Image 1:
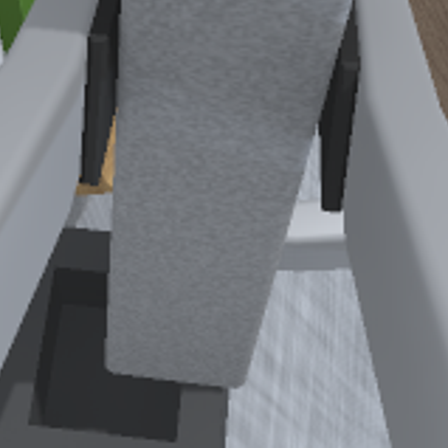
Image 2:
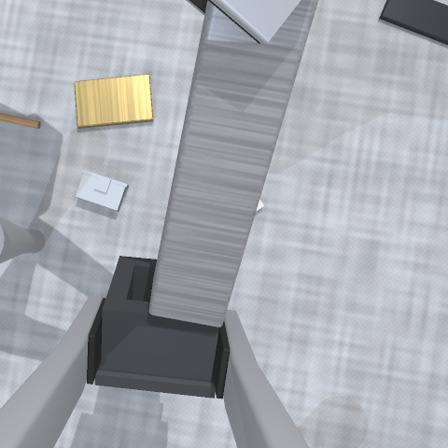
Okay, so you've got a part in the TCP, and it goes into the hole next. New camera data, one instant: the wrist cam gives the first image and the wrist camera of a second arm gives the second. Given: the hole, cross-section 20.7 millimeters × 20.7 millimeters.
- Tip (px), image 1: (182, 306)
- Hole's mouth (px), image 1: (113, 351)
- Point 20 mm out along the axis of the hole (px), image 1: (109, 313)
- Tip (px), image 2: (185, 299)
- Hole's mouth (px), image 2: (163, 284)
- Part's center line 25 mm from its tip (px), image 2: (204, 221)
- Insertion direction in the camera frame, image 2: [-0.06, 0.92, 0.39]
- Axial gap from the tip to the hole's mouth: 1 mm
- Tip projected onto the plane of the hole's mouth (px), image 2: (185, 303)
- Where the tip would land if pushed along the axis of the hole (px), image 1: (182, 308)
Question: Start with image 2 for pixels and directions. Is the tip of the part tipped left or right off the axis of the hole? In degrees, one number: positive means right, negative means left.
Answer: -6
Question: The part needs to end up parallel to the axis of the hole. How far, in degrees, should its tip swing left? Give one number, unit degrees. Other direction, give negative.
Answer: -6
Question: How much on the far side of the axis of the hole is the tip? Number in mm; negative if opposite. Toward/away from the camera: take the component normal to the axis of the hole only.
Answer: -9
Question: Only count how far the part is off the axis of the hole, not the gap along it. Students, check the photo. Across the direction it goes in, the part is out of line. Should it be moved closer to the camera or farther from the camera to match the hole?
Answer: Farther
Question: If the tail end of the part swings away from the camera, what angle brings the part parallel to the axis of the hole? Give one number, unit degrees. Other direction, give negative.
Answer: +2
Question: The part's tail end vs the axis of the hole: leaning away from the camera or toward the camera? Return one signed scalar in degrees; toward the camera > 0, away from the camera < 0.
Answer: +2
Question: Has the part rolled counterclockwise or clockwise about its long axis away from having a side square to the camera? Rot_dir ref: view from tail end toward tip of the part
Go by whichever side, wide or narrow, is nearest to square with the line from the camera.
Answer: Counterclockwise
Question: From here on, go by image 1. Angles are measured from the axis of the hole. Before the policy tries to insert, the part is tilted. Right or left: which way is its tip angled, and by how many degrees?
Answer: Left, 2 degrees
